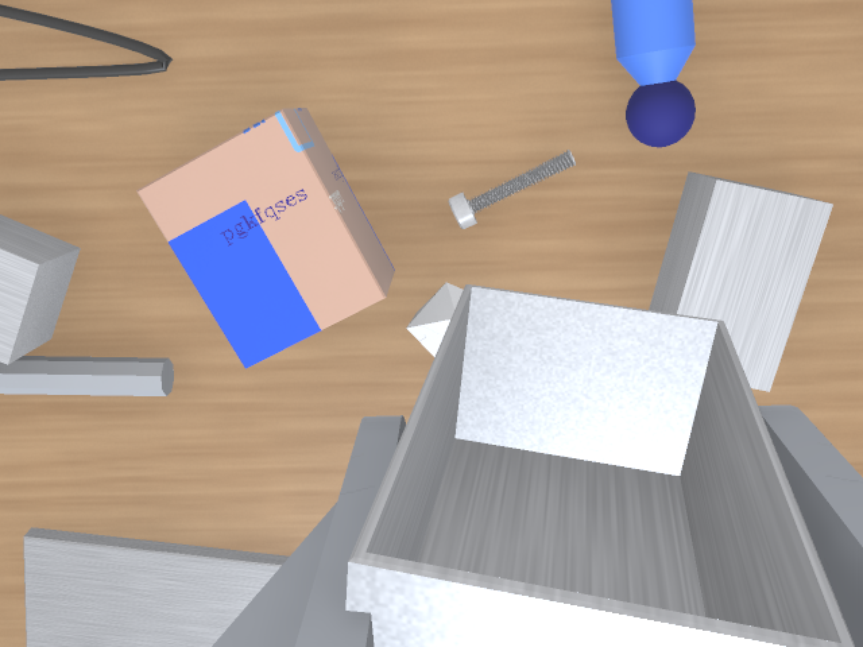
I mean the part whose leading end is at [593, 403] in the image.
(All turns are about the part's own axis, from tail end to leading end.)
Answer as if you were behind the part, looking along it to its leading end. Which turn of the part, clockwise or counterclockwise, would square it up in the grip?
clockwise
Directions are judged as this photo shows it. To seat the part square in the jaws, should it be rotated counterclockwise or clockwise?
counterclockwise
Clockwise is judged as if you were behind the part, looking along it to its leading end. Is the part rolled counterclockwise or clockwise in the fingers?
counterclockwise
